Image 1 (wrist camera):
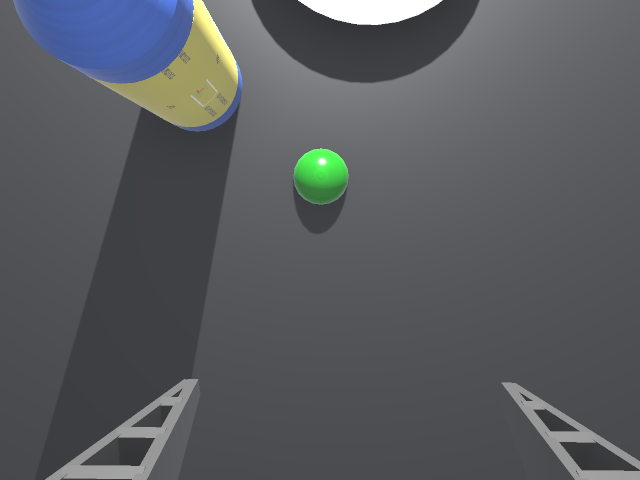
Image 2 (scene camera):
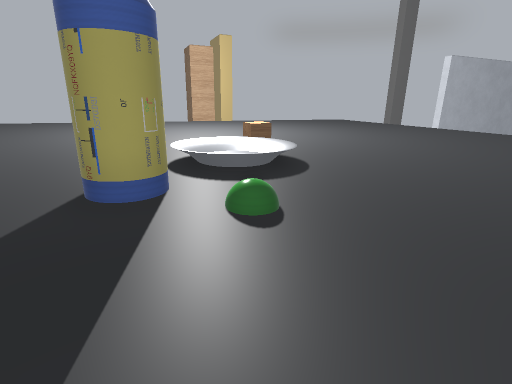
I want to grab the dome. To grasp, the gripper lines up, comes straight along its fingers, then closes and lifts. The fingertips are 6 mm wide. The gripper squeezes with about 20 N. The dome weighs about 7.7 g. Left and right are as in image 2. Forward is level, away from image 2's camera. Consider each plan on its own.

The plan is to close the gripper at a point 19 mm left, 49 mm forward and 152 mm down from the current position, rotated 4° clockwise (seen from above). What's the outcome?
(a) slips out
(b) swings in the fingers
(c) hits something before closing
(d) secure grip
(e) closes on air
e

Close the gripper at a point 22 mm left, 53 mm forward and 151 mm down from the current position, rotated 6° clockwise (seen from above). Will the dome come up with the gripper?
No

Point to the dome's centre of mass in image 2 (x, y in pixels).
(252, 195)

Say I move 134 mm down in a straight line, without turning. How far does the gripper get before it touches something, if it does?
All the way
